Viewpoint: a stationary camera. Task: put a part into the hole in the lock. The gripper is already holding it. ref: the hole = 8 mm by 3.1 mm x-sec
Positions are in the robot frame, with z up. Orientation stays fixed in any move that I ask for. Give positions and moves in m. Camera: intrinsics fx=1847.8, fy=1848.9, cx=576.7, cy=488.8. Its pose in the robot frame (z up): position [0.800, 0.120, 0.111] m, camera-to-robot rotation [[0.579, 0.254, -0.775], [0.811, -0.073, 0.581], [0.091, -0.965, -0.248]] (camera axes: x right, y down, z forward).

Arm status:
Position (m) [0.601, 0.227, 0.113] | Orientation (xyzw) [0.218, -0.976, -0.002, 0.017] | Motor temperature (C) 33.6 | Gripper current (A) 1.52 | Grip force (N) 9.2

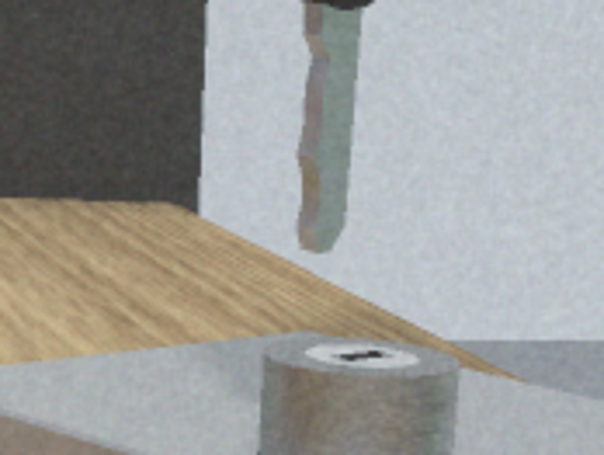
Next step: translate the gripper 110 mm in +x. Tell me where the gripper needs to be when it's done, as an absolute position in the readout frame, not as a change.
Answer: [0.711, 0.227, 0.113]
